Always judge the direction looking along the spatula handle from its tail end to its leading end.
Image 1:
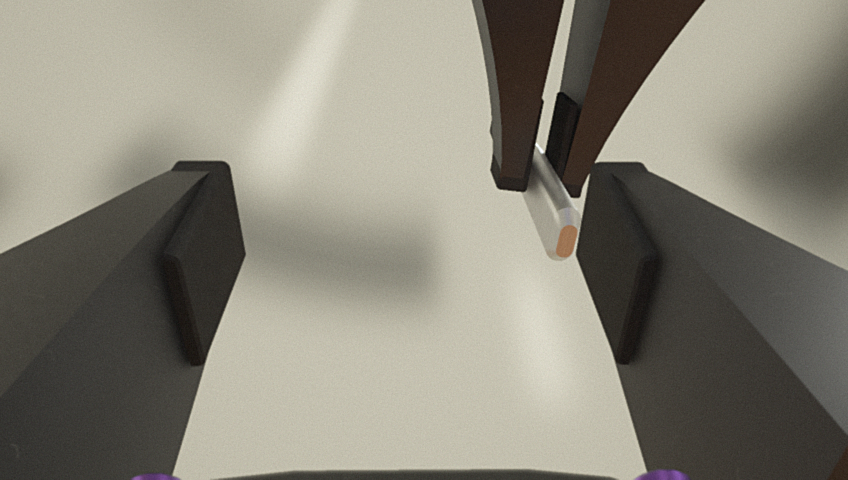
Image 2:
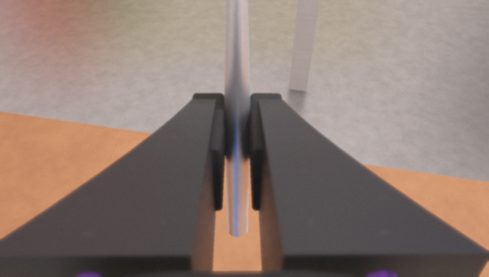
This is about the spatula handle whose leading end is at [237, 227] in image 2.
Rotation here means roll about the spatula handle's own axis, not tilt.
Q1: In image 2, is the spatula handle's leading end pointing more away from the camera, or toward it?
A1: away
